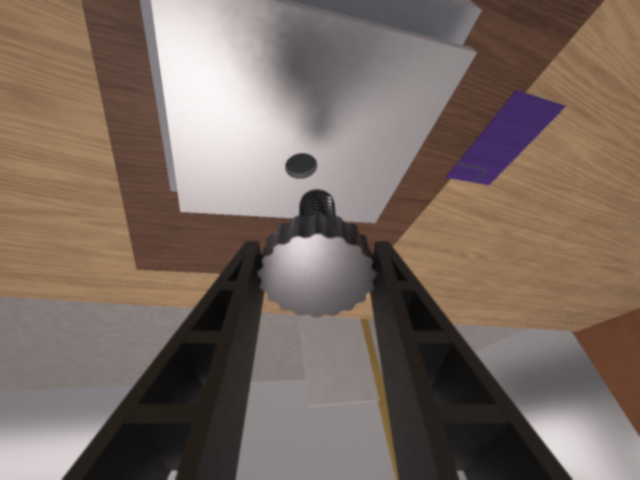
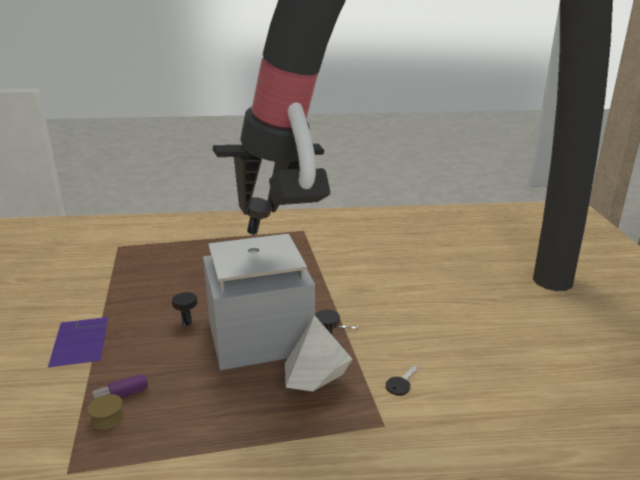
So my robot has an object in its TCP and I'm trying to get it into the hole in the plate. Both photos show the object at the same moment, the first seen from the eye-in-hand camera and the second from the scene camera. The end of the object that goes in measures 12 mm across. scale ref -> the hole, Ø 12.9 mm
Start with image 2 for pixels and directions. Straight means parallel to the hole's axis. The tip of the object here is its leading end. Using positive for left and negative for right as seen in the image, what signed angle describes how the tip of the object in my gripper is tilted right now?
13°
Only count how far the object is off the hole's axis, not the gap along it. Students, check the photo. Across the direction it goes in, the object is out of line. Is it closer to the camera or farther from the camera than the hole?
Closer
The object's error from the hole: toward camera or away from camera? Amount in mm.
Toward camera, 5.7 mm.
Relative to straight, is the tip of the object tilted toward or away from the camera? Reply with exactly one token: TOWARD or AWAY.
AWAY
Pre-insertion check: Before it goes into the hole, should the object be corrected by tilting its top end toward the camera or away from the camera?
Its top end should be tilted 10° away from the camera.
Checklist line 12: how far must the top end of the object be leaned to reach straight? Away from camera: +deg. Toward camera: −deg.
10°
